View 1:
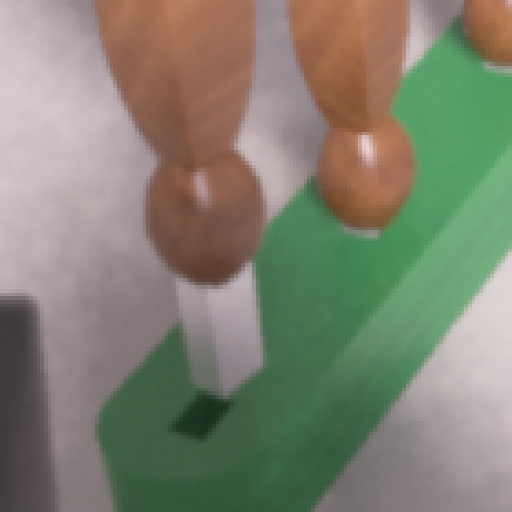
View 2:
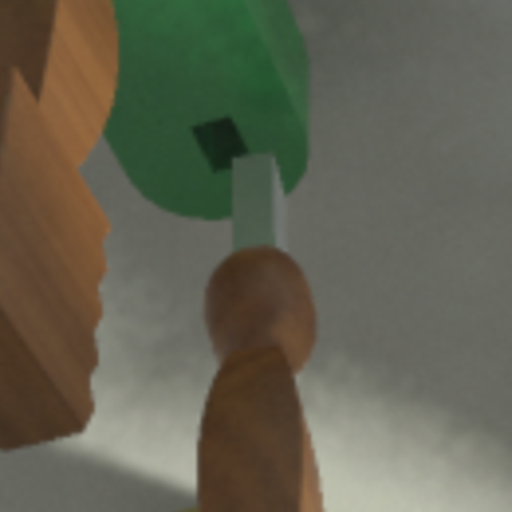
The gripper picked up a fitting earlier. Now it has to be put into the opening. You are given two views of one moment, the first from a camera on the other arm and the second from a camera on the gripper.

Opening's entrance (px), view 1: (201, 416)
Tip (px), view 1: (228, 374)
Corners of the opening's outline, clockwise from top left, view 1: (200, 391), (236, 401), (203, 441), (166, 430)
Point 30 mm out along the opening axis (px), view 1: (150, 149)
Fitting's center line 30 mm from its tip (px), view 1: (187, 91)
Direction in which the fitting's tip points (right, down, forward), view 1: [0.10, 0.74, 0.67]
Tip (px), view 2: (259, 177)
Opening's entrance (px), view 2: (221, 144)
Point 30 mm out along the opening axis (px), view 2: (213, 381)
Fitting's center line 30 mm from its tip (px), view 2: (261, 421)
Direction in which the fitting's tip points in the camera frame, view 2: [-0.01, -0.74, 0.67]
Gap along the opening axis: 0.0062 m
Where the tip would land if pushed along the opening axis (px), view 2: (259, 132)
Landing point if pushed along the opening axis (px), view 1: (237, 425)

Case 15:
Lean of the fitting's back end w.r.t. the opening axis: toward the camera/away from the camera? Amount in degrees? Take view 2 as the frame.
Toward, 1.2 deg

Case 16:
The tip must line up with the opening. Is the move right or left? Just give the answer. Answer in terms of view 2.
Left

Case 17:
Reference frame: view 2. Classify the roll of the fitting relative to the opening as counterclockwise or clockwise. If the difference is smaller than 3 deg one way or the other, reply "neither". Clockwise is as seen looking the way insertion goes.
Clockwise

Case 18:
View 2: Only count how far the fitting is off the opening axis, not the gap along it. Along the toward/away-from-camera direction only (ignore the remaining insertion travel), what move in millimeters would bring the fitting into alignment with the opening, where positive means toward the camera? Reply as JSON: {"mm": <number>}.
{"mm": -1.6}

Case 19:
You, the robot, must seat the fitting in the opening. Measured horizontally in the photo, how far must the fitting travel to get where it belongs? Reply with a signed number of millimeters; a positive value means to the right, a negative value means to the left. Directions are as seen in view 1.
-3.2 mm
